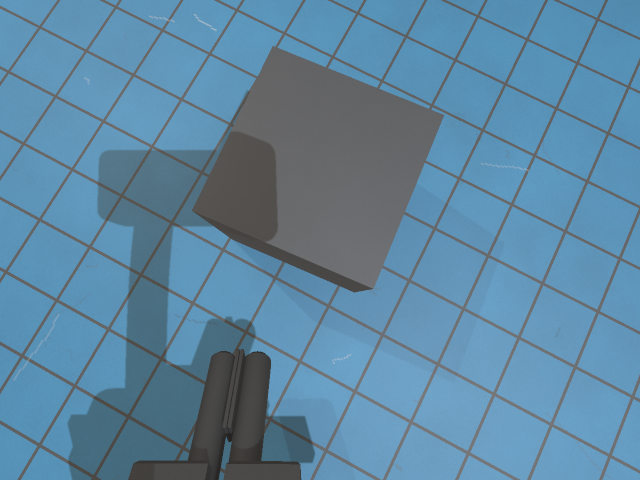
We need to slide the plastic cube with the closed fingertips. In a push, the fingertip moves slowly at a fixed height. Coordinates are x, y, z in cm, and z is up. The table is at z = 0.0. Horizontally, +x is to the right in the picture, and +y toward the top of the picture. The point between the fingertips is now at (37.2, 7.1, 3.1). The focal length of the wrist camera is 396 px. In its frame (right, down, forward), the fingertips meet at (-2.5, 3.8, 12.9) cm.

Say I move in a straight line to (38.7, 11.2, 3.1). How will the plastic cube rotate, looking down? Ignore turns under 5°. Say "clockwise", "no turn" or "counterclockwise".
no turn
